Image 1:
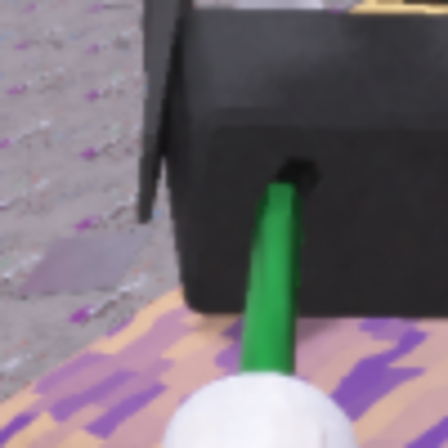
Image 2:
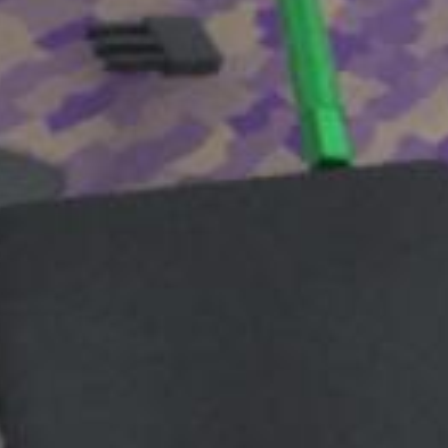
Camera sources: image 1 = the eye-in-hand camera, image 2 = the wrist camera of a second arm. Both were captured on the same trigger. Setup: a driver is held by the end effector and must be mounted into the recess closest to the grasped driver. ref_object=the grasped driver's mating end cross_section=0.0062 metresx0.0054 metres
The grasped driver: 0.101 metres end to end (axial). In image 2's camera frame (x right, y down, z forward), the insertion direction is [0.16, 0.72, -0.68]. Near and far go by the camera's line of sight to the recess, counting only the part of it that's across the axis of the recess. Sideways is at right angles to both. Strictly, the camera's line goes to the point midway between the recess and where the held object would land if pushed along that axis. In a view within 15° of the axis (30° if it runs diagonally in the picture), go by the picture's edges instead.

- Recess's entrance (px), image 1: [297, 181]
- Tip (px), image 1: [280, 202]
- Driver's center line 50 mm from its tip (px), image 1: [264, 395]
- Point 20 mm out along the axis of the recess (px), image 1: [317, 244]
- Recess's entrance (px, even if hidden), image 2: [323, 218]
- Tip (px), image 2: [332, 172]
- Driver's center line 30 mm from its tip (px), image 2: [305, 39]
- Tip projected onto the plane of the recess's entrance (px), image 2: [351, 214]
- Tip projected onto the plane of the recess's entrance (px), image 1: [273, 179]

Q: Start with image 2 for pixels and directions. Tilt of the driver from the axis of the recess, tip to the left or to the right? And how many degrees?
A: Left, 8°

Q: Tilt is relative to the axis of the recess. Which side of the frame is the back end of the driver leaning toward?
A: Right

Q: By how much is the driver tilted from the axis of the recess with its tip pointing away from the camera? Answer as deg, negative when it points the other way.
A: -4

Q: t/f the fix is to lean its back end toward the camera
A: true

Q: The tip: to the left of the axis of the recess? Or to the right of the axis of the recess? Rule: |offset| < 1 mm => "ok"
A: Right
